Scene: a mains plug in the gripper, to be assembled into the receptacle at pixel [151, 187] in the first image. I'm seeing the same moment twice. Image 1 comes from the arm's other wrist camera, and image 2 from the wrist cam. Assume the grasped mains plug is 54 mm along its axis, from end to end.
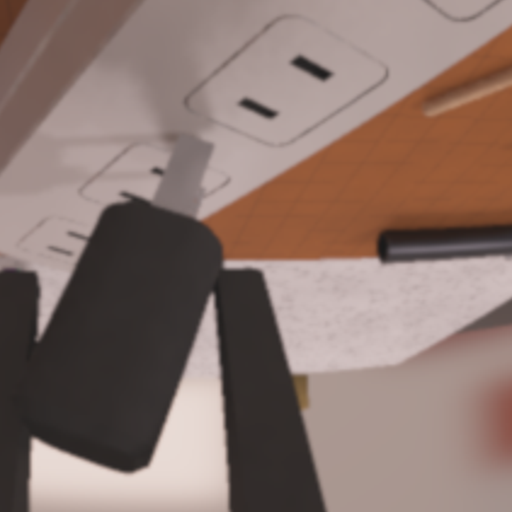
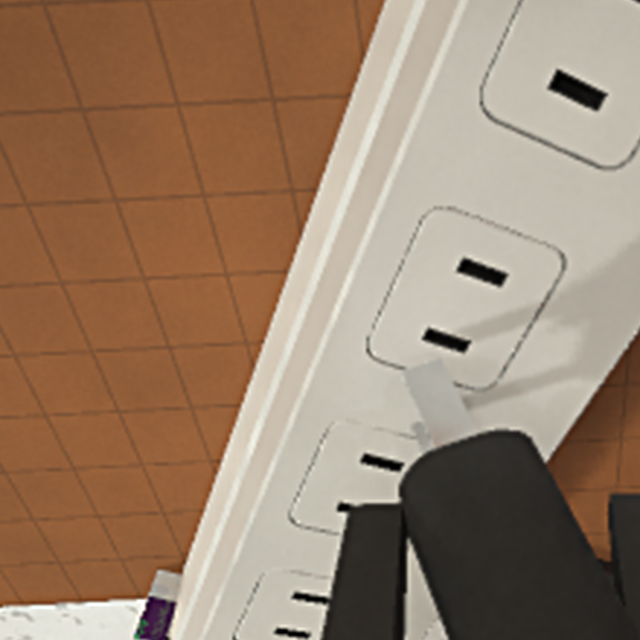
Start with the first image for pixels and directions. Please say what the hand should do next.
Tilt the mains plug's tail end 14° right and 9° away from the camera, pivoting on its tip. Twist it 30° clockwise, as seen from its tail end. Move the mains plug 7.8 mm left and 13.7 mm away from the camera. Then push it straight in.

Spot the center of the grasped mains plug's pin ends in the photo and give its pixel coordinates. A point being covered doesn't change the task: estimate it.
(193, 163)

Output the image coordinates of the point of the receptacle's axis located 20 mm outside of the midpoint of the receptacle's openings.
(141, 280)

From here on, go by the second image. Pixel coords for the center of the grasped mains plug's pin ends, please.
(424, 394)

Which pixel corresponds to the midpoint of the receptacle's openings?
(463, 307)

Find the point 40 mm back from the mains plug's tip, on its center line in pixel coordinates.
(525, 612)

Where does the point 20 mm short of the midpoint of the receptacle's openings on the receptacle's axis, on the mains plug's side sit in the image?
(478, 394)

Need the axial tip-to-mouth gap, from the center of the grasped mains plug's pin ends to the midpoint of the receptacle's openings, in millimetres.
1.9 mm

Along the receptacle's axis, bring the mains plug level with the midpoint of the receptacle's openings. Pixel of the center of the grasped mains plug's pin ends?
(424, 386)

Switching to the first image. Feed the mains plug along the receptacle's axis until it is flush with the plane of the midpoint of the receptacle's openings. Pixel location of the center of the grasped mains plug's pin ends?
(194, 154)
